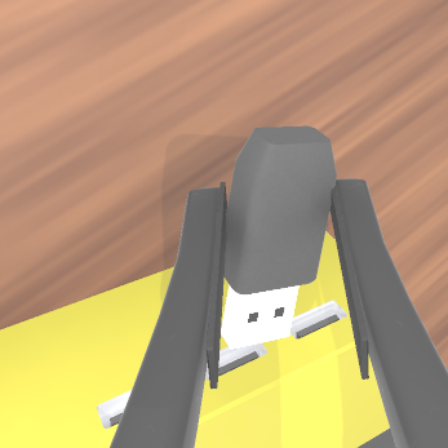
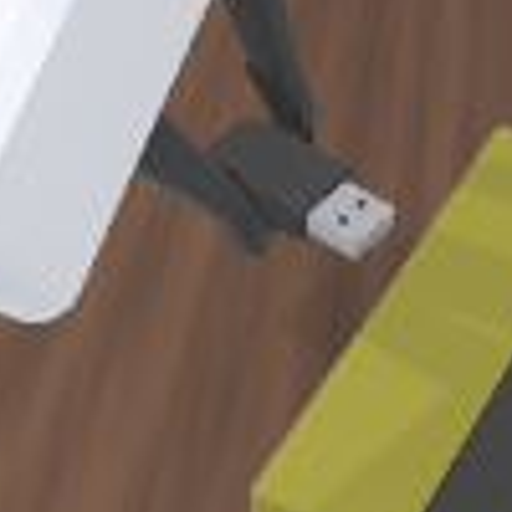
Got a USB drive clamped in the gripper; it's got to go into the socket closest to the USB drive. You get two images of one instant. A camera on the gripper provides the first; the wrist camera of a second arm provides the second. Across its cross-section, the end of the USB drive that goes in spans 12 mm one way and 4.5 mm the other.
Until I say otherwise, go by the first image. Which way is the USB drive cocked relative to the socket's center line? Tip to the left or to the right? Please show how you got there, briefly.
Tip at [255, 335]
30 mm back along its center line: [284, 178]
If it were straight, that would be at [253, 186]
The difference has a component of 32.1 px to the right
At about 5.88 px/mm, that's 32.1 / 5.88 = 5.5 mm
Its back end leans asin(5.5 / 30) = 11° that way, so its tip points to the left
=> Left

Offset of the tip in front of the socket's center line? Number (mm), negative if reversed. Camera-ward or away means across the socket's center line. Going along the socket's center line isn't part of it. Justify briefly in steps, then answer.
The first image: tip at [255, 335], socket at [232, 356]
The second image: tip at [375, 234], socket at [413, 278]
Let g be the gap along the axis, d the offset away from the first image's camera, and s the offset to the right in the first image
s ≈ 4.2 mm
In the first image it looks 3.1 mm out along the axis: 0.71 g + 0.7 d - 0.01 s = 3.1
In the second image it looks 9.5 mm out along the axis: 0.97 g - 0.25 d - 0.06 s = 9.5
Solving: g = 8.9 mm, d = -4.5 mm
=> 4.5

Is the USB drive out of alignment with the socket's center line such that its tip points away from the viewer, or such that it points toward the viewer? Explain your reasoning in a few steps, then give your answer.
If it were straight, the USB drive would be seen about 47° from end-on
It's seen about 54° from end-on
Its back end leans 54 - 47 = 7° away from the viewer, so its tip points toward the viewer
=> Toward

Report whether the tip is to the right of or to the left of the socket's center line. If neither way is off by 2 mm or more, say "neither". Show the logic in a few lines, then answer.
Tip at [255, 335], socket at [232, 356]
Gap along the axis ≈ 8.9 mm
Pushed straight in, it lands at [255, 376]
Its miss has a component of 22.5 px to the right
Scale that way ≈ 5.39 px/mm
Offset = 22.5 / 5.39 = 4.2 mm
=> Right

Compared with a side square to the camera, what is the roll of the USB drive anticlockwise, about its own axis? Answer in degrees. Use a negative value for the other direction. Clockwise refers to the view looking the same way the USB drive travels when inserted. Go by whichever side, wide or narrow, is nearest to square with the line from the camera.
35

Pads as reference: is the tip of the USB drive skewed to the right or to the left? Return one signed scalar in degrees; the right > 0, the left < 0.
-13

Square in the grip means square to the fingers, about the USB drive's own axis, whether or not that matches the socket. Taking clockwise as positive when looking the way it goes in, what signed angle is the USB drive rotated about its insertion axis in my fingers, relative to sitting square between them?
-28°

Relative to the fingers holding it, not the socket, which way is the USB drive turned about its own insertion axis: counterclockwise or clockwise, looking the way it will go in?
Counterclockwise
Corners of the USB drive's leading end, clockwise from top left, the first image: [219, 333], [277, 321], [289, 337], [230, 350]
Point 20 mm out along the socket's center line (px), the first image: [230, 266]
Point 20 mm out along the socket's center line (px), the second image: [319, 241]
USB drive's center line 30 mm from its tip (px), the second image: [255, 163]
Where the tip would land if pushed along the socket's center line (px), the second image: [418, 251]

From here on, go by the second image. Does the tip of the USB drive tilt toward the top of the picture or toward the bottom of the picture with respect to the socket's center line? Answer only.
Down

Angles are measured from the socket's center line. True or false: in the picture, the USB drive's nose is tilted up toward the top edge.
False
